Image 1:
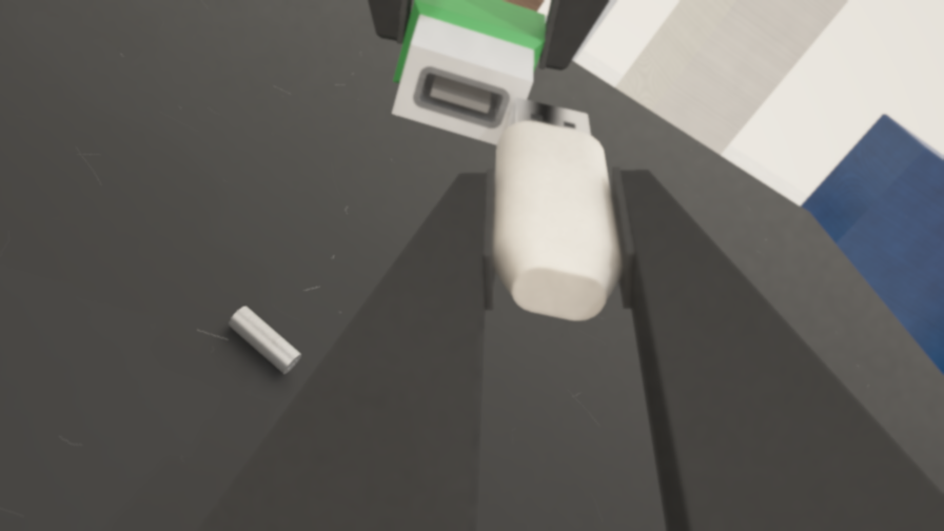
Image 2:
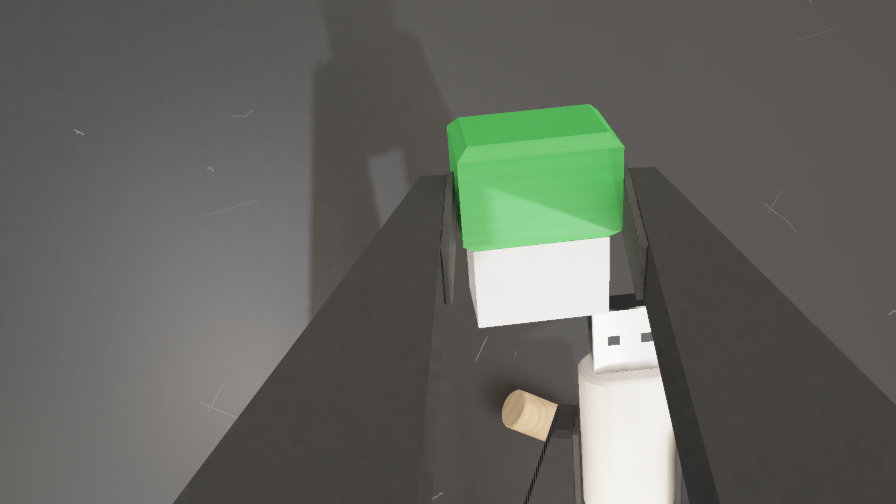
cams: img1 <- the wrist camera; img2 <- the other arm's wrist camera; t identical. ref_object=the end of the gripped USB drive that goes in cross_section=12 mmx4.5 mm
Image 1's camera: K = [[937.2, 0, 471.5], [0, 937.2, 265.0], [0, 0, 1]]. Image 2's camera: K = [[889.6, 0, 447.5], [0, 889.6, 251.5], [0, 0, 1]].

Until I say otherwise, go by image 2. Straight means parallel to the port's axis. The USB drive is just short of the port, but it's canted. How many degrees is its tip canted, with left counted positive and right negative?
+2°
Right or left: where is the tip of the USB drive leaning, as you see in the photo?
left
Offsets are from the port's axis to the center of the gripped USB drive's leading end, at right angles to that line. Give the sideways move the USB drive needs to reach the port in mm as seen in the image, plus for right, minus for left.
-14 mm
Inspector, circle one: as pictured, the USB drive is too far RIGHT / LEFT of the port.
Right
